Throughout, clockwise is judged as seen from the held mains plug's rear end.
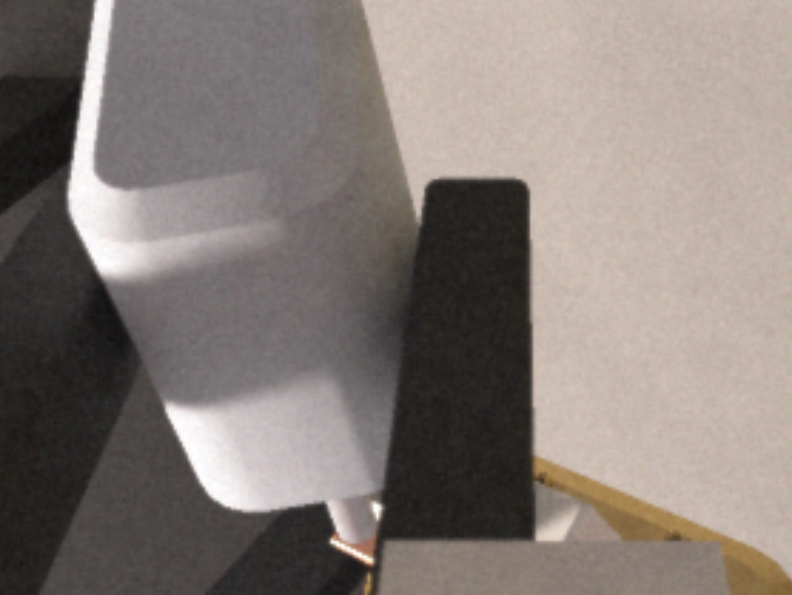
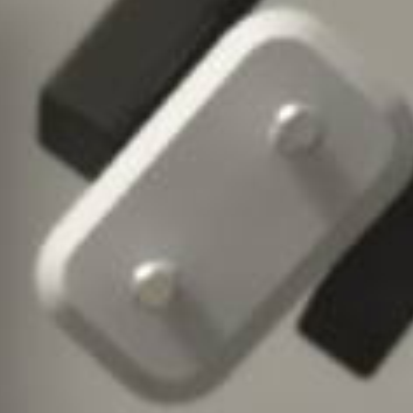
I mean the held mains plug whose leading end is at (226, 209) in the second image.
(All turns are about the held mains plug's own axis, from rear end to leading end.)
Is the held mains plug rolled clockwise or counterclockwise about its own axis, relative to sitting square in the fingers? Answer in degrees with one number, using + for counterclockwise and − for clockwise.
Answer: +6
